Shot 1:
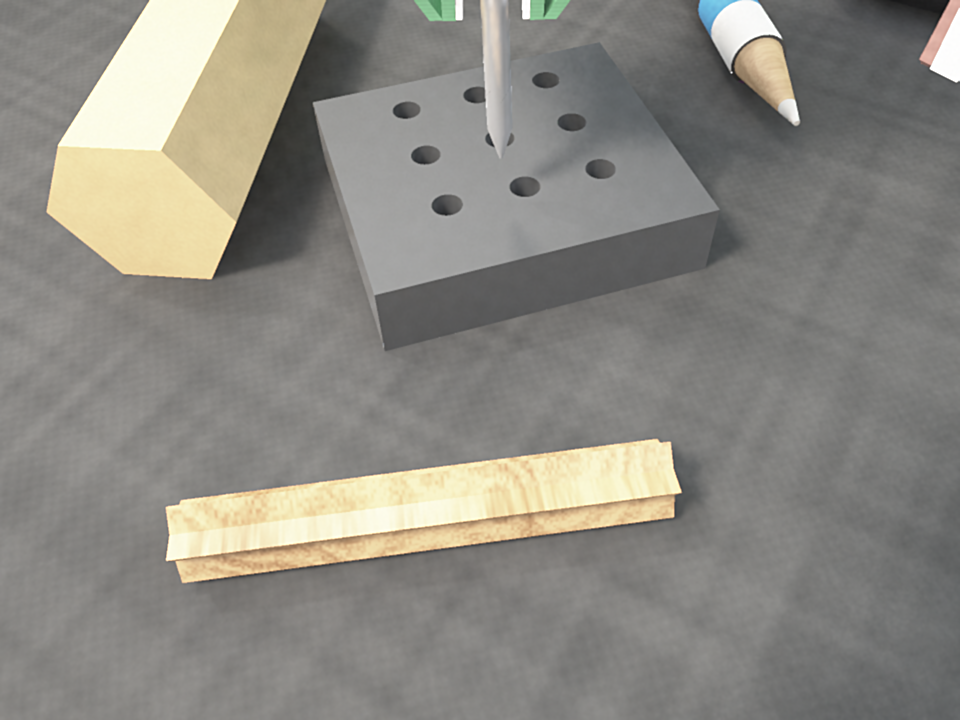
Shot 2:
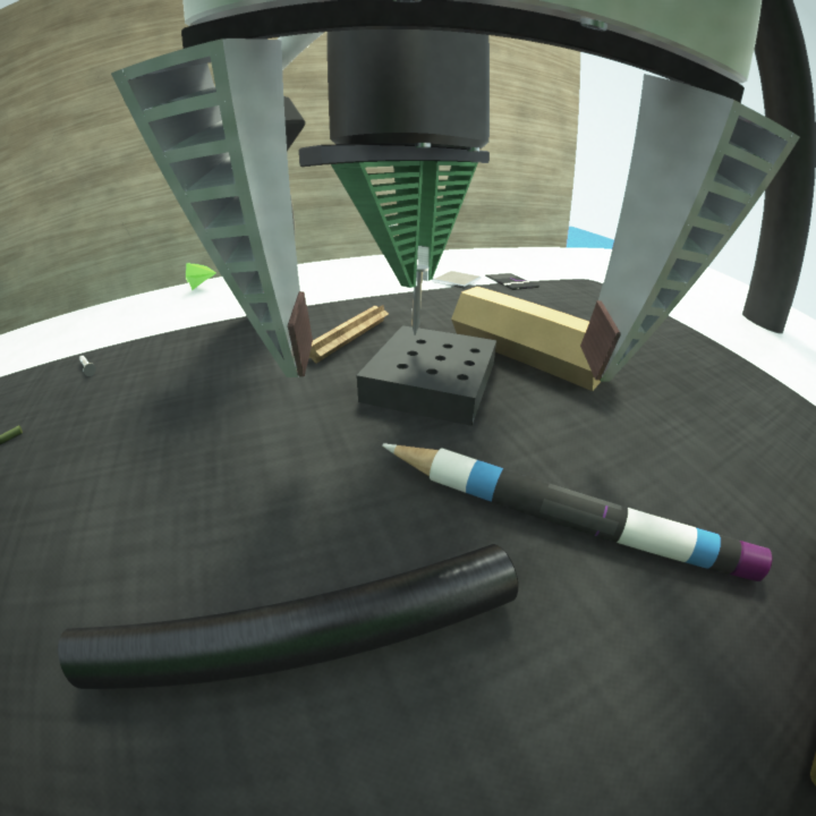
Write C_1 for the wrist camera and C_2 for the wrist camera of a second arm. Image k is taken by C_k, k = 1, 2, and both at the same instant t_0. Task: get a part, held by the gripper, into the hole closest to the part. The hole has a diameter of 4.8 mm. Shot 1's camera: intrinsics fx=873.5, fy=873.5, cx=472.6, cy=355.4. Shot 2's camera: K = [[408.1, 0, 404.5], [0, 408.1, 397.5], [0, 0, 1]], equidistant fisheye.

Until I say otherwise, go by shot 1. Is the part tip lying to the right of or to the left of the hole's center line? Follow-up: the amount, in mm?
3.6 mm left

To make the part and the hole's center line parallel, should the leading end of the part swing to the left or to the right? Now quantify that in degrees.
1° left

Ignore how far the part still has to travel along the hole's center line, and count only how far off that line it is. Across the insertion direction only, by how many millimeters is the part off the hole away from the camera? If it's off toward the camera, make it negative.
-1.5 mm

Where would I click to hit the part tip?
(501, 157)

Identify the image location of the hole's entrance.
(524, 186)

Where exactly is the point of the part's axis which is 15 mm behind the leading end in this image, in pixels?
(497, 66)

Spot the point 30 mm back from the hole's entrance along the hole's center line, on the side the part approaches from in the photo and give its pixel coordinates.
(527, 4)

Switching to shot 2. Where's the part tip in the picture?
(414, 335)

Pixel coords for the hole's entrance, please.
(412, 353)

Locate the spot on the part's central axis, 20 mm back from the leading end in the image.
(417, 290)

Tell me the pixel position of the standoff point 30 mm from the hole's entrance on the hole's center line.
(413, 286)

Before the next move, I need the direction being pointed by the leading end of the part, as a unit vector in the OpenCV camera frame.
[-0.04, 0.84, 0.54]

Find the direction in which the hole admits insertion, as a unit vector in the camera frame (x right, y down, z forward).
[-0.01, 0.84, 0.55]

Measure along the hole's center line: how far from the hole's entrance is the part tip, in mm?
6.9 mm

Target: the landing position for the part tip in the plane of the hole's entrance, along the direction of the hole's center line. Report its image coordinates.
(414, 349)

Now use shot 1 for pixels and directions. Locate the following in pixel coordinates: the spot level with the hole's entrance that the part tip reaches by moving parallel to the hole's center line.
(501, 193)

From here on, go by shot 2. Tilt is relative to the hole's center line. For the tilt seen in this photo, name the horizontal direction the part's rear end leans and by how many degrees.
Right, 2°
